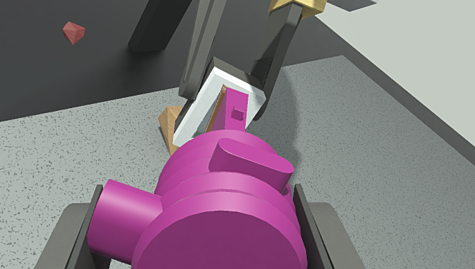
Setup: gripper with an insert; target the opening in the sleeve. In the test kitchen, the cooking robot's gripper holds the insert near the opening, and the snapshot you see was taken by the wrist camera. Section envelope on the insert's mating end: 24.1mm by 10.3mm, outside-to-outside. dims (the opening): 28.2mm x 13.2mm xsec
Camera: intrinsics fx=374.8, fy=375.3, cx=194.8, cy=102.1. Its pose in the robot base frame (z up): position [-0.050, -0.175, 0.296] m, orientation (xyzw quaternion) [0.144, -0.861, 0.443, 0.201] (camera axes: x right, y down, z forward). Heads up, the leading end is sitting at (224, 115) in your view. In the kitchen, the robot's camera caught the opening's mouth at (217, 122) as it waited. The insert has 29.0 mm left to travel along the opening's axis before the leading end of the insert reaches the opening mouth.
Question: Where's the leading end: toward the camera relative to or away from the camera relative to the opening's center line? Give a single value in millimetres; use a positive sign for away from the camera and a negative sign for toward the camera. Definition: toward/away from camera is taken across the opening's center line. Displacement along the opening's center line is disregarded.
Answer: -20

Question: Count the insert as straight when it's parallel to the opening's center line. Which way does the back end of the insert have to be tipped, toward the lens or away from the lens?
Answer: Away from the lens

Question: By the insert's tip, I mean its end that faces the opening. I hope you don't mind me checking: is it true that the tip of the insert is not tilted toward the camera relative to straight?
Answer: Yes

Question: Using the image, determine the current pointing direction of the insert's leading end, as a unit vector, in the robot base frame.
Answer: [-0.13, -0.97, -0.19]

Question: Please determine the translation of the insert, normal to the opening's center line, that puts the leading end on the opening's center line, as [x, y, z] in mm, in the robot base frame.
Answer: [-9.1, 2.5, -17.8]

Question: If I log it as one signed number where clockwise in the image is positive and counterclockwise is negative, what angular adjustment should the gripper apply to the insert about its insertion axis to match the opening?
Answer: 9°

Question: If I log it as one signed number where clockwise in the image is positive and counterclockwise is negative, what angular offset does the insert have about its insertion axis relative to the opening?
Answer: -9°

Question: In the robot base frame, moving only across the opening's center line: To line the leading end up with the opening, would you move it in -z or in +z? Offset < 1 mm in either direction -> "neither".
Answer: -z

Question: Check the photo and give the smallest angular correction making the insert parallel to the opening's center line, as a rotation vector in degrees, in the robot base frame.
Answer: [-3, -1, 8]
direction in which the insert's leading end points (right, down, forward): [0.09, -0.36, 0.93]
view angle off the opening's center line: 31°
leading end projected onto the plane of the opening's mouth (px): (220, 83)
